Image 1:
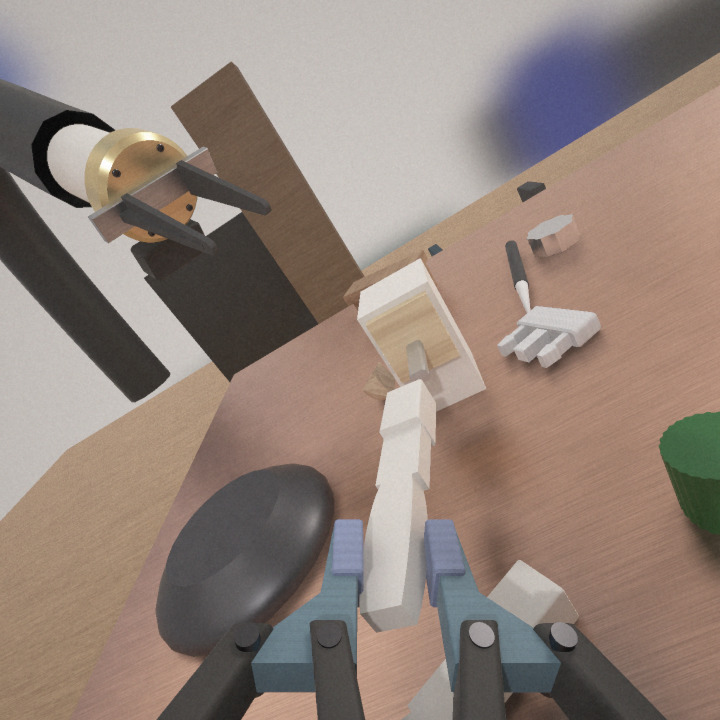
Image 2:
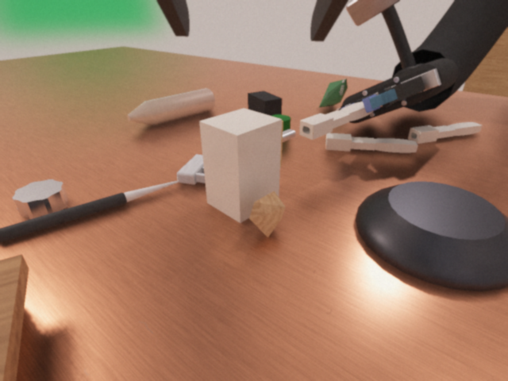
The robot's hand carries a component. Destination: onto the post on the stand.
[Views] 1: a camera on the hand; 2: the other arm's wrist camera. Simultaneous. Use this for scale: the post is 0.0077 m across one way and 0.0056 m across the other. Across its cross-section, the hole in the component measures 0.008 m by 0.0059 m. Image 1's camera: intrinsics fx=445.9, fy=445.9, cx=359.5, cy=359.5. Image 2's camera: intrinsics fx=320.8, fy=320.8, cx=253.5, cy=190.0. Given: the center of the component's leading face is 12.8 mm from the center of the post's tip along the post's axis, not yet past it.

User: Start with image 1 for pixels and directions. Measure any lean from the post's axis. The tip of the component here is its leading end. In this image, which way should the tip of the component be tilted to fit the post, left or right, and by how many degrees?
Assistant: Left, 7 degrees

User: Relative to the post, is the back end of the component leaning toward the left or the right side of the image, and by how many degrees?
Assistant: Toward the left side, 7 degrees

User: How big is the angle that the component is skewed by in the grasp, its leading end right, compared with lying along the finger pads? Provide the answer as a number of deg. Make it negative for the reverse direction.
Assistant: 9

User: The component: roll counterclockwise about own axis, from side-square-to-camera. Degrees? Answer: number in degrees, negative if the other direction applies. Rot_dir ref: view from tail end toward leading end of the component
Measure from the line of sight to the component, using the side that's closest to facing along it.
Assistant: 33

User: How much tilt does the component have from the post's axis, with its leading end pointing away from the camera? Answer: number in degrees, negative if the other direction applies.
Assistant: 0

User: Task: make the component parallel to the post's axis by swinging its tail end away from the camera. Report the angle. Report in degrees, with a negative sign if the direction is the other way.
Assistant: 0

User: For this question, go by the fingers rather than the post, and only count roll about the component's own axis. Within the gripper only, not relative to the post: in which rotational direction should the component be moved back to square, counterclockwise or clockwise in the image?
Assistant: Clockwise

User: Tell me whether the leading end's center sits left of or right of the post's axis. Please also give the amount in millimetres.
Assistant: 4.2 mm left

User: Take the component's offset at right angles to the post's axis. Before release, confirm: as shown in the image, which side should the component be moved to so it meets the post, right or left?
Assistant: Right
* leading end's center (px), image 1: (411, 398)
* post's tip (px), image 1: (419, 377)
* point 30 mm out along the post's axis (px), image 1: (426, 421)
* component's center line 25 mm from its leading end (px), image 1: (407, 440)
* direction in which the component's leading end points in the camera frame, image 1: [0.16, -0.47, 0.87]
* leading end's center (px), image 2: (306, 130)
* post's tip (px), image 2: (291, 133)
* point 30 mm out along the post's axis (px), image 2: (314, 123)
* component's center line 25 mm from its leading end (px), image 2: (327, 122)
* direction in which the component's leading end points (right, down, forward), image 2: [-0.78, 0.36, -0.51]
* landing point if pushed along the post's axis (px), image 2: (296, 134)
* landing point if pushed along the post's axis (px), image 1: (409, 381)

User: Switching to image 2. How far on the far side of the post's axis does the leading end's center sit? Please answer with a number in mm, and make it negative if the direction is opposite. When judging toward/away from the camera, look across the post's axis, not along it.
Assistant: -3.9

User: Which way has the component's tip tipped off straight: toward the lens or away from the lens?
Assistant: Away from the lens, by 7°.

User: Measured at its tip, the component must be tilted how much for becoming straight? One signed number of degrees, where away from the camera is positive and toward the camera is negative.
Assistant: -7°
